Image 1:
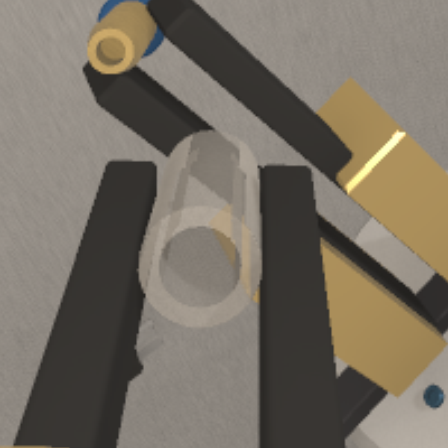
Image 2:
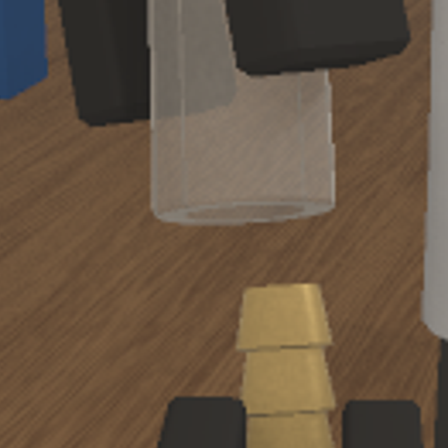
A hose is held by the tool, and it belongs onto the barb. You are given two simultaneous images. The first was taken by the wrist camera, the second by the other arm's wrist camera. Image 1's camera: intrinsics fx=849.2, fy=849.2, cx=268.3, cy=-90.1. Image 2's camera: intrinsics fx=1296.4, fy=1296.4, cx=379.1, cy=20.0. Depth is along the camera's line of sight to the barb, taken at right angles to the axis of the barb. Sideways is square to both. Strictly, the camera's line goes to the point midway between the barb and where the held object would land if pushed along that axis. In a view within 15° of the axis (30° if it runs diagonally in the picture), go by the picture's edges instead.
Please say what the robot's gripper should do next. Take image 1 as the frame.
Shift the hose 0.0225 m left and 0.0120 m towards the camera. Then slide it straight on.
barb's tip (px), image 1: (110, 51)
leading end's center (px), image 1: (211, 176)
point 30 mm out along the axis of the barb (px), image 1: (72, 98)
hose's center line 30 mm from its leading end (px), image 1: (200, 261)
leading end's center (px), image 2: (245, 213)
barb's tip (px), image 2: (281, 287)
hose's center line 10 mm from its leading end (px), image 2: (240, 95)
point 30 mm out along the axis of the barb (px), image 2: (268, 3)
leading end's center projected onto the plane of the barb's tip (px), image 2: (247, 270)
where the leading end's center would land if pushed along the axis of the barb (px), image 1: (213, 166)
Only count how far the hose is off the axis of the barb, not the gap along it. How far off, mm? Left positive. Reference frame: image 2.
3.0 mm
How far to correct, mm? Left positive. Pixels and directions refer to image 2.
-3.0 mm
